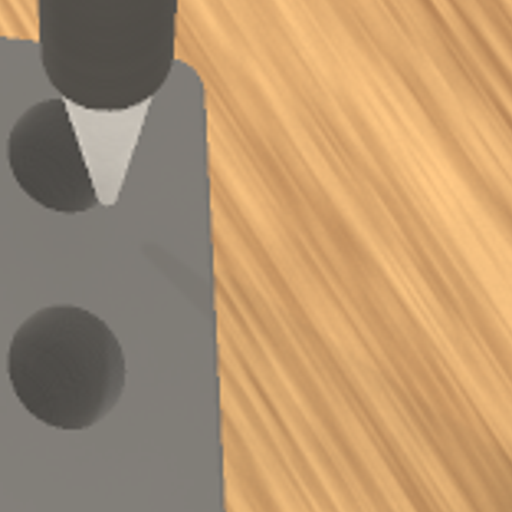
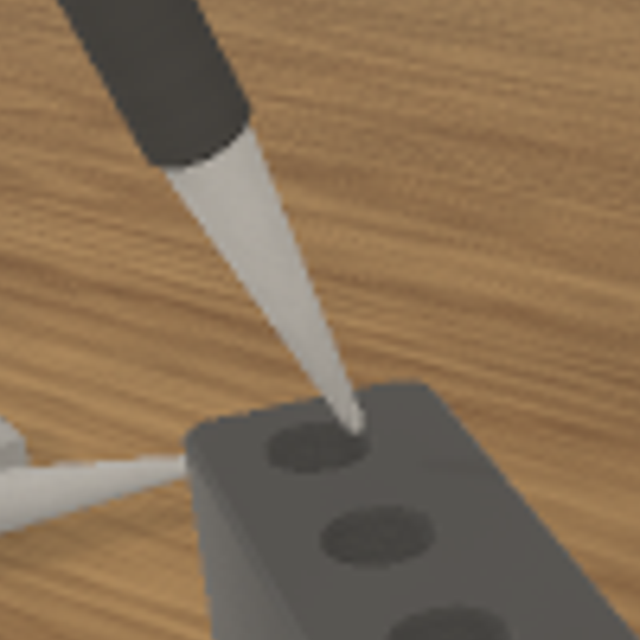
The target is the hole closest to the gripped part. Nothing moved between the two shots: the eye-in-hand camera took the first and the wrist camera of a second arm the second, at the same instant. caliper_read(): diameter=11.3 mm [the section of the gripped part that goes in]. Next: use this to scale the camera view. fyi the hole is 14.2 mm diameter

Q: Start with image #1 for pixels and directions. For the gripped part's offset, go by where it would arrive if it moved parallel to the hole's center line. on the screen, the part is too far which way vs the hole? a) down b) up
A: a

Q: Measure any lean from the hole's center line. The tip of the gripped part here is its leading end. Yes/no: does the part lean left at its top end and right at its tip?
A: yes

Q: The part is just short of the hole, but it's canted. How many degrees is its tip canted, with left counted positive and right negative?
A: -20°

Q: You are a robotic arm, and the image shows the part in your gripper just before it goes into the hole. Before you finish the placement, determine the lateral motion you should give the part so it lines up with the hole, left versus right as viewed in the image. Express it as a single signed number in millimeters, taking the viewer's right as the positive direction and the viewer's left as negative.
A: -3.8 mm

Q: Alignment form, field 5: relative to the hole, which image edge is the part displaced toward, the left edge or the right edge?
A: Right edge
